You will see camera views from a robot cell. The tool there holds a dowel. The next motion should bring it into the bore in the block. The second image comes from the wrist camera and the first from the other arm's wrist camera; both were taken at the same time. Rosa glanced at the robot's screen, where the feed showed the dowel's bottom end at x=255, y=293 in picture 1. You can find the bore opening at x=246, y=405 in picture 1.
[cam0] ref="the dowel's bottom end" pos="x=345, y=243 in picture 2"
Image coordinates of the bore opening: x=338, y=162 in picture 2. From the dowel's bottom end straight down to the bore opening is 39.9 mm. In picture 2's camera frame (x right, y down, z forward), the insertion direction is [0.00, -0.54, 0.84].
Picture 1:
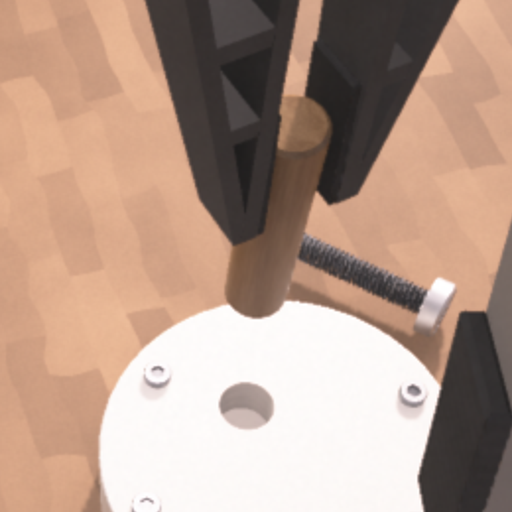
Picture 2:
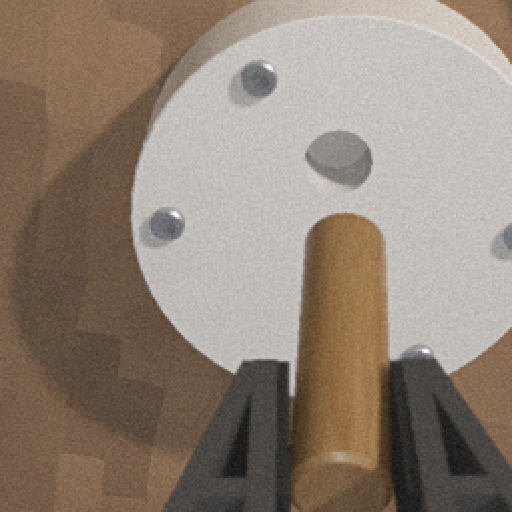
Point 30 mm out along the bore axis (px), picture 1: x=259, y=333
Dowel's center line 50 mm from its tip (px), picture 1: x=289, y=142
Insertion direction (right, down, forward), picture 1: [-0.03, 0.46, 0.89]
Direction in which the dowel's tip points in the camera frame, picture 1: [-0.04, 0.36, 0.93]
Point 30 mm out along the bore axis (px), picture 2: x=343, y=235
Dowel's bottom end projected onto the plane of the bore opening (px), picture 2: x=338, y=144
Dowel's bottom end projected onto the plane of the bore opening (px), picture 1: x=238, y=394
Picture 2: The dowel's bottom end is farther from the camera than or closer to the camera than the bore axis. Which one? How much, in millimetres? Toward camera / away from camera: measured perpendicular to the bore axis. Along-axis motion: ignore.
Closer, 3.7 mm
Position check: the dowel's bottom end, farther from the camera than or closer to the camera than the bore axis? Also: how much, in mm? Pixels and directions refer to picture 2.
Closer, 3.7 mm
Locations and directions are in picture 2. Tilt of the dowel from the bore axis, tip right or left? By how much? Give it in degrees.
Right, 3°
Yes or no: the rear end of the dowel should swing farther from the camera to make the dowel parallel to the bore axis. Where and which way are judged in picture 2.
No
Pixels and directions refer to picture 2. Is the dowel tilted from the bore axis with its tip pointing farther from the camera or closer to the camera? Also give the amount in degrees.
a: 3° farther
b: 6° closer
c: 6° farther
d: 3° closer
b
